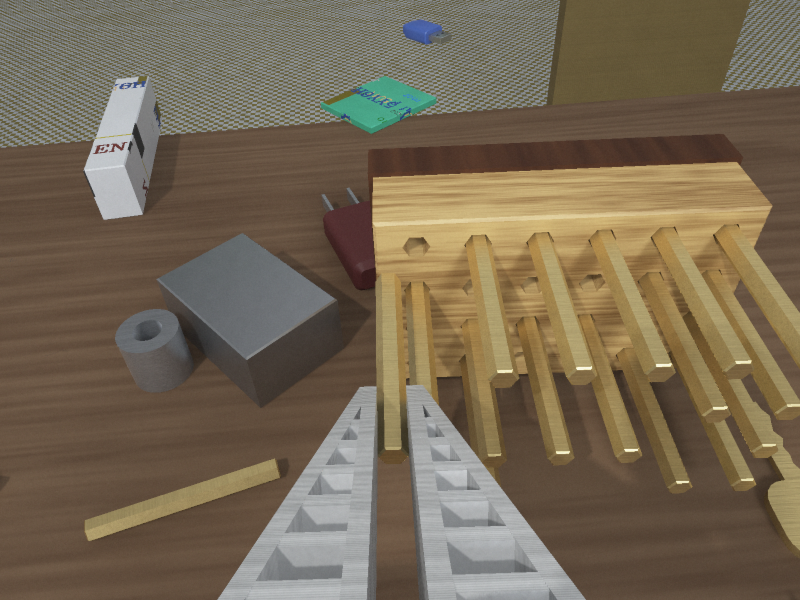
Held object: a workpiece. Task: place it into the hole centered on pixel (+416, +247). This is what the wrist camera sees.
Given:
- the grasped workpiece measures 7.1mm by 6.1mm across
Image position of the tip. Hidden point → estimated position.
(388, 280)
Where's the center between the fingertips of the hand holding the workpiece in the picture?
(391, 406)
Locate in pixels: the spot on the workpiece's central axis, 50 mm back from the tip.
(392, 426)
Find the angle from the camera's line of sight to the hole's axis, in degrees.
38°
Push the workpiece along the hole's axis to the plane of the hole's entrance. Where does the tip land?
(387, 265)
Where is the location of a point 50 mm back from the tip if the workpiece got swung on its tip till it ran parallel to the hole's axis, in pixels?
(390, 427)
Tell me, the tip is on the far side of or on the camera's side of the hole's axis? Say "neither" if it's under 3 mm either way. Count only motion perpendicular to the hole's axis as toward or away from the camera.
Far side
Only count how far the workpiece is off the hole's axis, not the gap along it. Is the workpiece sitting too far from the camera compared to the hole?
Yes
